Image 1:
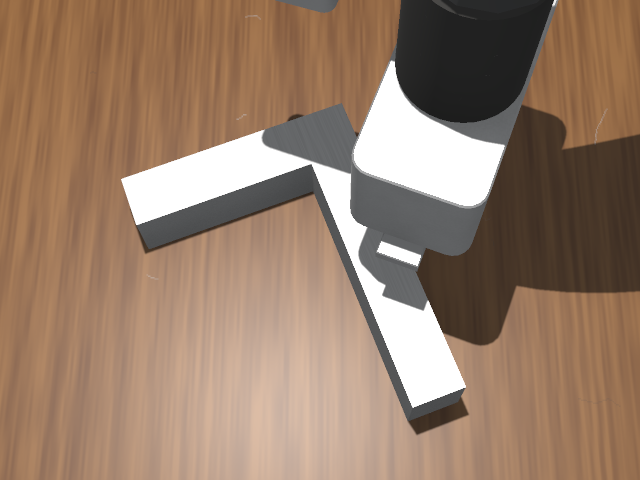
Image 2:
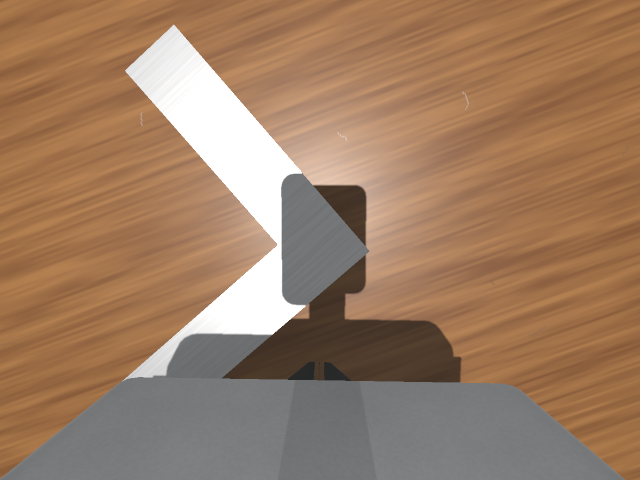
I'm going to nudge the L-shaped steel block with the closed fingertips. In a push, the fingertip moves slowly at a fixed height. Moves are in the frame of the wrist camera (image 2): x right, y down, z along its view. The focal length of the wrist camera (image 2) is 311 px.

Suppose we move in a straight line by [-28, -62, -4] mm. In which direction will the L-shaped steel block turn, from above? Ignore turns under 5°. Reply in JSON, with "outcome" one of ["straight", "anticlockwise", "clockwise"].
{"outcome": "anticlockwise"}

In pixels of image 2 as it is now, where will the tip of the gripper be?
[255, 232]

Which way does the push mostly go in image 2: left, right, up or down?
up

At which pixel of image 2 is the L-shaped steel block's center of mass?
[226, 267]

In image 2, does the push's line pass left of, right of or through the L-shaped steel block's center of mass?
Right of it

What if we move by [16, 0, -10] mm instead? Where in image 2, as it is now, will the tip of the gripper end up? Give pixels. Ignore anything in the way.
[356, 381]

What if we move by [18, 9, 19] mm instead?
[353, 372]
